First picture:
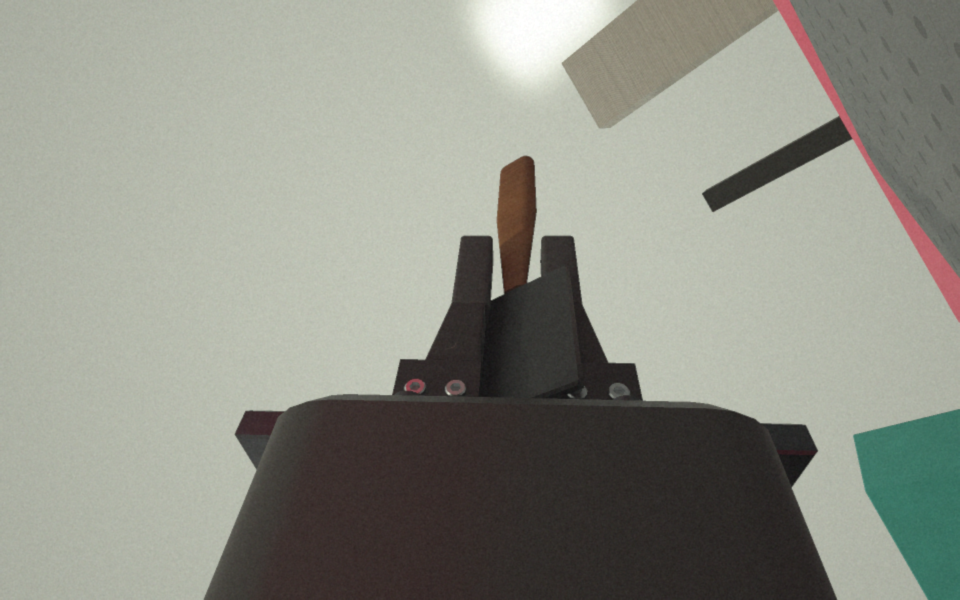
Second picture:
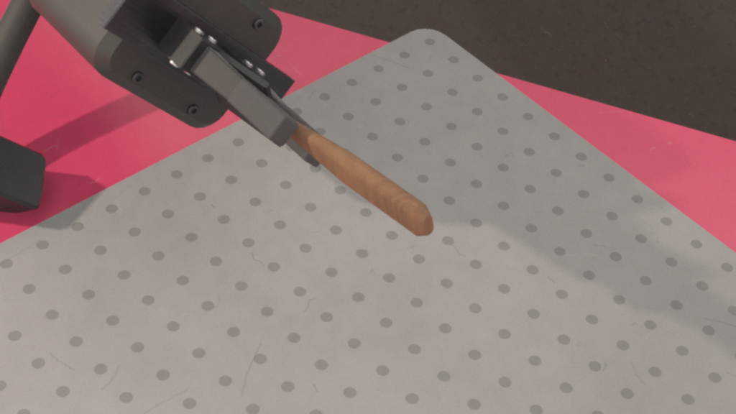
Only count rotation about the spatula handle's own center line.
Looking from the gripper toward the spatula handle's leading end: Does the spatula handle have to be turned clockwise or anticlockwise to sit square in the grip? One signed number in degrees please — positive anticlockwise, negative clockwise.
-31.1
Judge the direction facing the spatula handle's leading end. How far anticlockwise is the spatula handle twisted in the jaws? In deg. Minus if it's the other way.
-31.1
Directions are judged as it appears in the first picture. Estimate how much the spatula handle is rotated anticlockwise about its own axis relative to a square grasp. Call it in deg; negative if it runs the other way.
31.1
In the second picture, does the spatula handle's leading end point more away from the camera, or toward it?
Toward
